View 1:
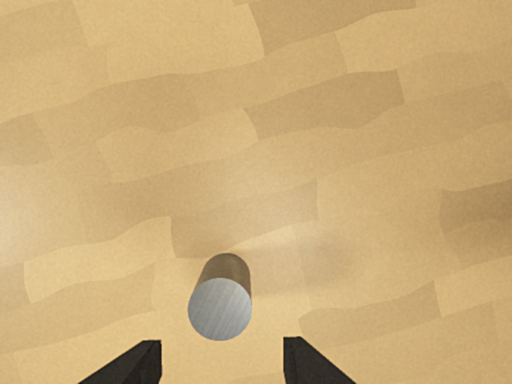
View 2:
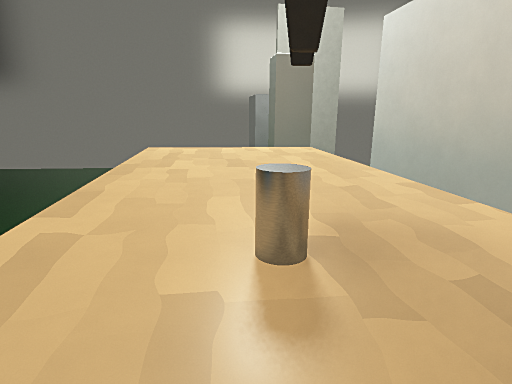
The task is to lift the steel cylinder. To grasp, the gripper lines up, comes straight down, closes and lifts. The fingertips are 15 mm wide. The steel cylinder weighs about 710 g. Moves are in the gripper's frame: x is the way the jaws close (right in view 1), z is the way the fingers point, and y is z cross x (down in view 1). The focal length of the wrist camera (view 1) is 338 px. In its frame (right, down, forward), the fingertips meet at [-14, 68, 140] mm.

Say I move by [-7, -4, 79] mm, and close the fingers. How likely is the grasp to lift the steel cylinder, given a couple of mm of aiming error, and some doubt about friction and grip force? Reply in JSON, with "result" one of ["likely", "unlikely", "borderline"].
{"result": "borderline"}

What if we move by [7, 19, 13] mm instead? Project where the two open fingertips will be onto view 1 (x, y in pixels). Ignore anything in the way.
[184, 383] and [294, 380]

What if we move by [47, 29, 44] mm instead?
[268, 363] and [357, 361]
